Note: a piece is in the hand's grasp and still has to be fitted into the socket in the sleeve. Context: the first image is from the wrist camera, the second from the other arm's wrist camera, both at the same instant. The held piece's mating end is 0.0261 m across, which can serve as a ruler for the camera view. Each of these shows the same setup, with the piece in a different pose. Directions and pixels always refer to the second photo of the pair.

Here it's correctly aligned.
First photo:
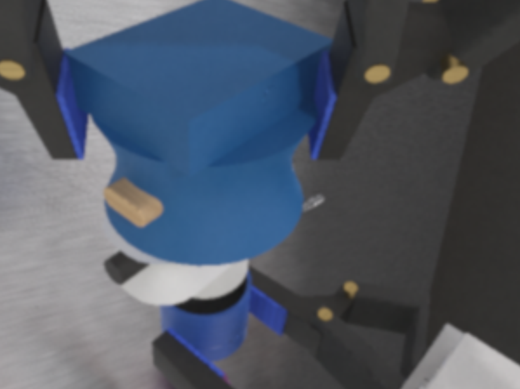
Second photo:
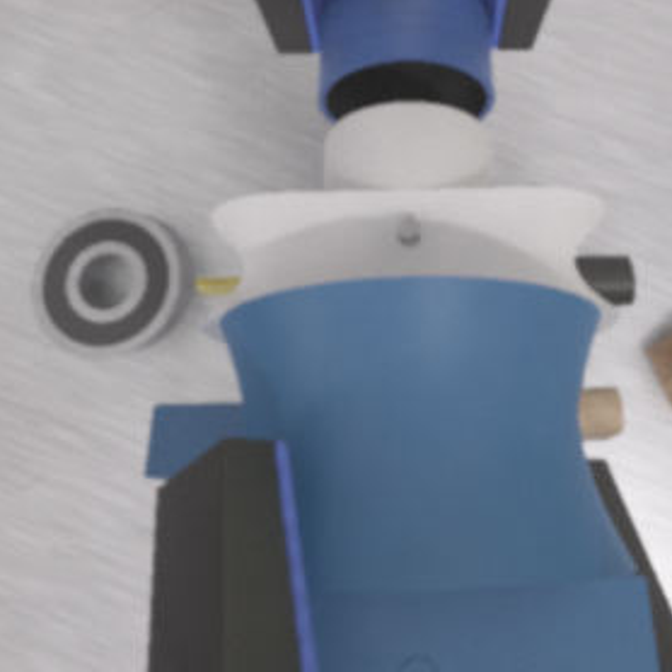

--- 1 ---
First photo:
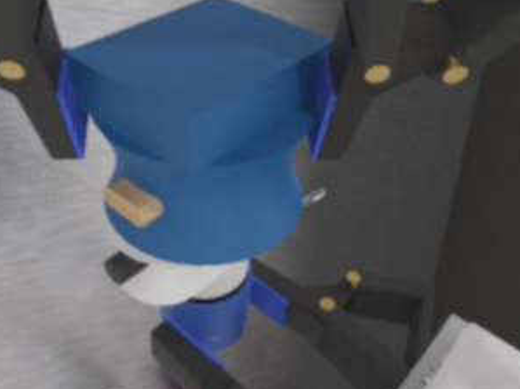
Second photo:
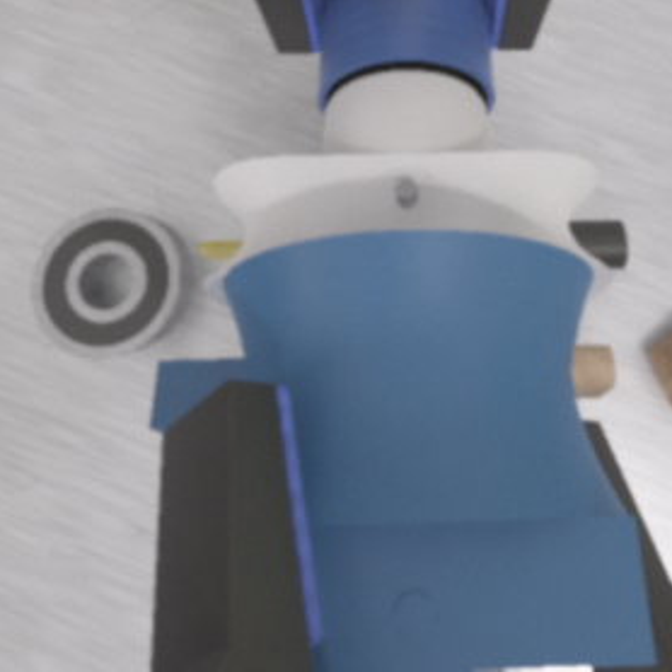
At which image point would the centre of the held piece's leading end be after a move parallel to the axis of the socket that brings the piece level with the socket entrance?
x=405, y=103
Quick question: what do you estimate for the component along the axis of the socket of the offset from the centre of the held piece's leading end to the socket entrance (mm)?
1.2
